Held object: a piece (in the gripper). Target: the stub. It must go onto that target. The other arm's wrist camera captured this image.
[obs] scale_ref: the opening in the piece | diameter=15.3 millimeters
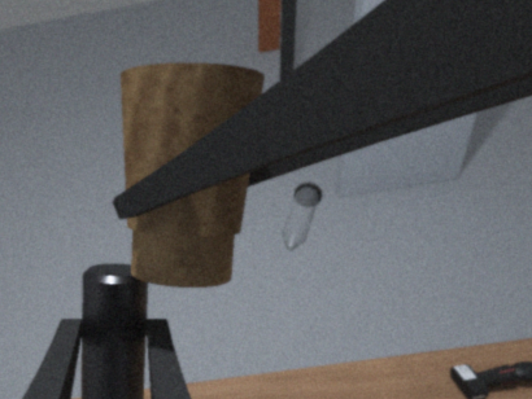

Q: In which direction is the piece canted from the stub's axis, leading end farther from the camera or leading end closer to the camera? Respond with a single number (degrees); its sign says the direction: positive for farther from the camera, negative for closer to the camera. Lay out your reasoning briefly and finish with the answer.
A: If it were straight, the piece would be seen about 76° from end-on
It's seen about 77° from end-on
Its back end leans 77 - 76 = 1° farther from the camera, so its leading end points closer to the camera
=> -1
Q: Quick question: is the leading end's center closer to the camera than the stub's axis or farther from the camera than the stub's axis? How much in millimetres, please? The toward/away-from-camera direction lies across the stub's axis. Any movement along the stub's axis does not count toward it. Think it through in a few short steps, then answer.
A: Leading end at (180,275), stub at (115,269)
Gap along the axis ≈ 1.0 mm
Pushed straight on, it lands at (180,280)
Its miss has a component of 8.3 px closer to the camera
Scale that way ≈ 1.16 px/mm
Offset = 8.3 / 1.16 = 7.2 mm
=> 7.2 mm closer
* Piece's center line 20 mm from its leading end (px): (186,176)
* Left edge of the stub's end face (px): (88,268)
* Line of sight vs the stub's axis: 76°
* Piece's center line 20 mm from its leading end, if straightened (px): (186,176)
